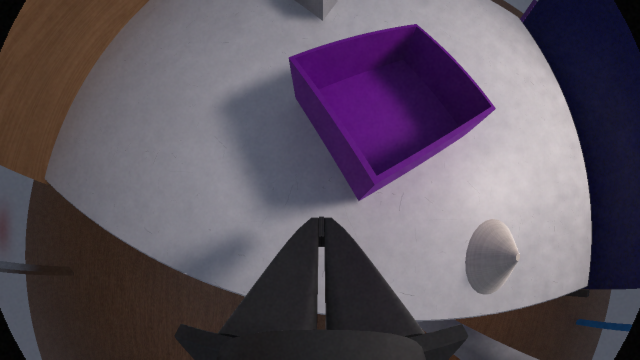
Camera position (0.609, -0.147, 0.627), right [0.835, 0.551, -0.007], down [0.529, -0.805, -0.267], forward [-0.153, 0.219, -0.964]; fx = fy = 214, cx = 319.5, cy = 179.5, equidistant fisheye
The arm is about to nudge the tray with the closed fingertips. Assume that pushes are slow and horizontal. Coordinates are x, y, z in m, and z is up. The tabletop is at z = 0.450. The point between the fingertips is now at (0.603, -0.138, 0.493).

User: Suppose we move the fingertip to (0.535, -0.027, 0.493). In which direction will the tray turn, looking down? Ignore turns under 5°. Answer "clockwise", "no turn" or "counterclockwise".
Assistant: clockwise

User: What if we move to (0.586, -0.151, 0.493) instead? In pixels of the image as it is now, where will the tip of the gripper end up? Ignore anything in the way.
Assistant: (286, 222)

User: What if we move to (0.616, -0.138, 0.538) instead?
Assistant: (347, 230)

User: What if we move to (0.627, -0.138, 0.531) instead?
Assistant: (365, 243)

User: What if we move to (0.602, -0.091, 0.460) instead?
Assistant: (351, 174)

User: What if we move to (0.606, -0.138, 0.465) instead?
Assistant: (324, 226)

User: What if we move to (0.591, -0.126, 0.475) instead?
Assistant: (316, 199)

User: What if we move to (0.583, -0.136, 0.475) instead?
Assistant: (300, 205)
